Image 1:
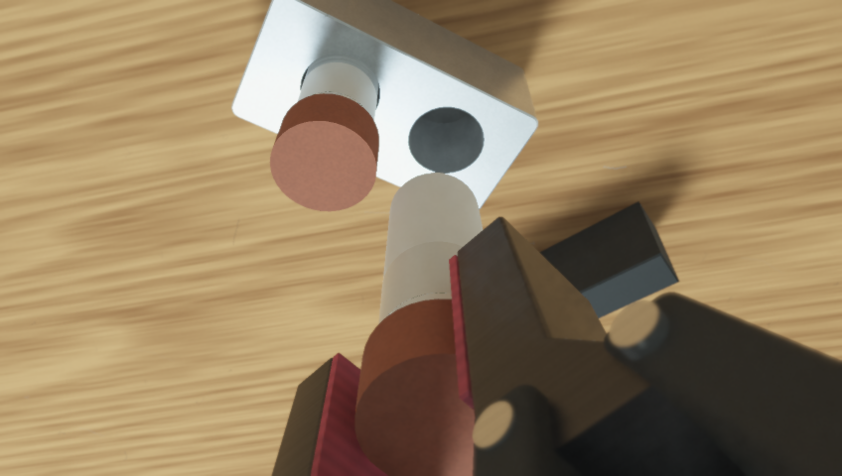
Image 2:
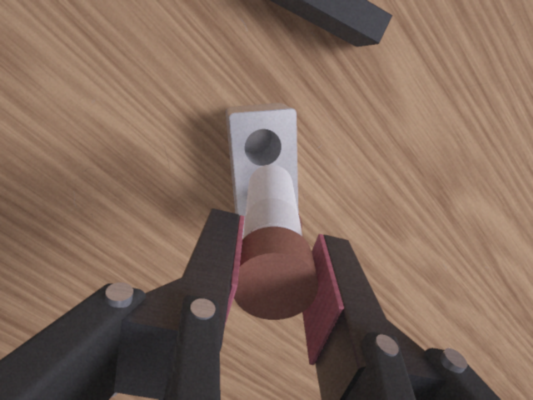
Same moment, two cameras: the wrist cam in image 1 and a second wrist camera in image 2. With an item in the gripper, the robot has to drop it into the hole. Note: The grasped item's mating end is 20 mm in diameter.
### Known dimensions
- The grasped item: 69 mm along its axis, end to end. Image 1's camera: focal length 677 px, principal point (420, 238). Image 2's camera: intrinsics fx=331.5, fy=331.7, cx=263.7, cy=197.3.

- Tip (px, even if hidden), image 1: (434, 212)
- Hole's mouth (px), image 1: (446, 141)
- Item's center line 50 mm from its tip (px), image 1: (439, 343)
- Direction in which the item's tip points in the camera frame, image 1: [0.00, -0.45, 0.89]
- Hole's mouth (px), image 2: (263, 147)
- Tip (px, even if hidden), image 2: (270, 184)
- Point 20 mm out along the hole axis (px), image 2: (269, 156)
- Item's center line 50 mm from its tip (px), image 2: (273, 248)
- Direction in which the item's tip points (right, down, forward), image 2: [0.00, -0.45, 0.89]
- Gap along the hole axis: 44 mm
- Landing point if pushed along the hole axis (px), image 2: (256, 159)
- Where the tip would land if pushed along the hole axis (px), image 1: (432, 119)

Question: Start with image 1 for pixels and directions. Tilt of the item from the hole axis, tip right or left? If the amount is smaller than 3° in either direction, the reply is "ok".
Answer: ok

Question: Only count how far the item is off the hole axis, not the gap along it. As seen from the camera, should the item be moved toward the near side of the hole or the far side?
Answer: far

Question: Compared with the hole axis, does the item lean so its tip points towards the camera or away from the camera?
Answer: Away

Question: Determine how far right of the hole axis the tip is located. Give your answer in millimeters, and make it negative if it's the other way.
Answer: -4

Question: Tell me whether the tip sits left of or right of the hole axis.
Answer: Left
